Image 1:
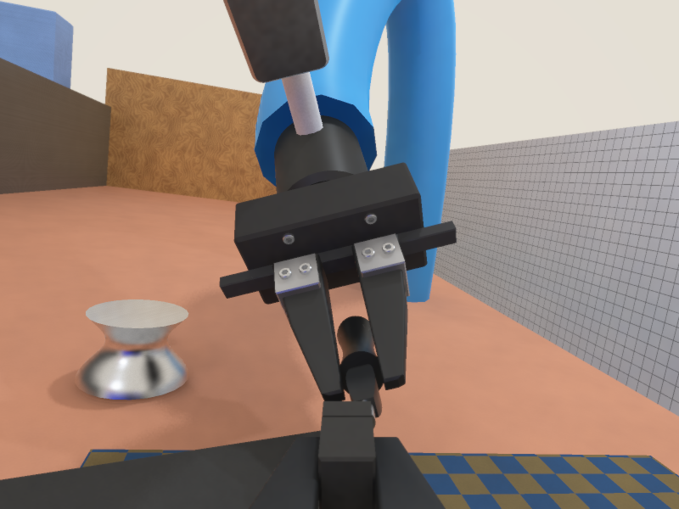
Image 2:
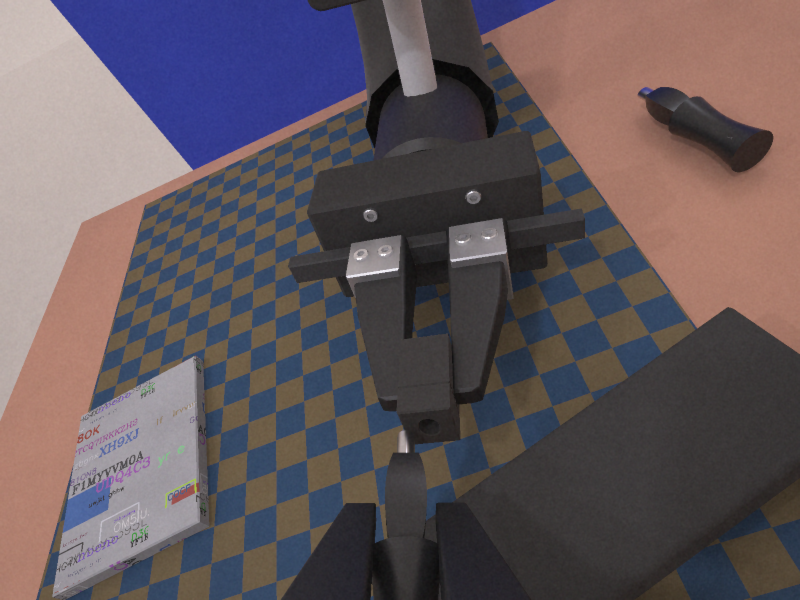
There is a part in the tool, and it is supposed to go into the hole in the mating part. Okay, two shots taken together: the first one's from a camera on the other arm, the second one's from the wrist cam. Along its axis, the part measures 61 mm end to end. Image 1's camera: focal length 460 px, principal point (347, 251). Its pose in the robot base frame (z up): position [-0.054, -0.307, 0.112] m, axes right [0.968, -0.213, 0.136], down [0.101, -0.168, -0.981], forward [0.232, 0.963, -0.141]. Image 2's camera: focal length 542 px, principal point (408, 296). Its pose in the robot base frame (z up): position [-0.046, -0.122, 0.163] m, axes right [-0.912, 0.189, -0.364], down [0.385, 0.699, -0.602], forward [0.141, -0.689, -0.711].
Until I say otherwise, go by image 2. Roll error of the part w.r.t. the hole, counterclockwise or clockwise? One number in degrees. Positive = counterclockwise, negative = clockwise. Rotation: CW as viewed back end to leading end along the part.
-14

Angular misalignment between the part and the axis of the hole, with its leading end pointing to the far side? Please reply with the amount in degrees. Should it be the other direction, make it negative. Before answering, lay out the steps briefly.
If it were straight, the part would be seen about 59° from end-on
It's seen about 60° from end-on
Its back end leans 60 - 59 = 1° to the far side, so its leading end points to the near side
Answer: -1

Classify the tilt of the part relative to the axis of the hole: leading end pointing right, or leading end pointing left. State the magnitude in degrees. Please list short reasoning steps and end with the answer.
Leading end at (405, 436)
30 mm back along its center line: (405, 564)
If it were straight, that would be at (400, 564)
The difference has a component of 5.3 px right
At about 4.79 px/mm, that's 5.3 / 4.79 = 1.1 mm
Its back end leans asin(1.1 / 30) = 2° that way, so its leading end points left
Answer: Left, 2°

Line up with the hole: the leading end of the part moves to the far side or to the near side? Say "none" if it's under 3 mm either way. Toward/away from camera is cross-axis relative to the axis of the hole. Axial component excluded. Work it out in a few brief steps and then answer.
Image 2: leading end at (405, 436), hole at (429, 427)
Image 1: leading end at (368, 421), hole at (347, 424)
Let g be the gap along the axis, d the offset away from image 2's camera, and s the offset to the right in image 2
s ≈ -5.8 mm
In image 2 it looks 2.2 mm out along the axis: 0.85 g + 0.52 d + 0.01 s = 2.2
In image 1 it looks 0.8 mm out along the axis: 0.56 g - 0.8 d - 0.19 s = 0.8
Solving: g = 1.7 mm, d = 1.6 mm
Answer: none

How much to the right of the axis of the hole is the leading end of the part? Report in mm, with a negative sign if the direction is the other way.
-5.8

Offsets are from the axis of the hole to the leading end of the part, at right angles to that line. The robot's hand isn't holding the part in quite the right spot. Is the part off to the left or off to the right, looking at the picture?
It's off to the left.
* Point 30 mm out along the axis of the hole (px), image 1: (347, 372)
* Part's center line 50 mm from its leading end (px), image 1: (357, 347)
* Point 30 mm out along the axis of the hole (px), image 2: (428, 553)
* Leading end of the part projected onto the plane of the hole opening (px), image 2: (406, 430)
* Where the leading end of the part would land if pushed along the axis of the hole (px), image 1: (368, 425)

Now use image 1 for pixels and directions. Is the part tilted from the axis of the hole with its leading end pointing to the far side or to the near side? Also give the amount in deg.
Near side, 1°
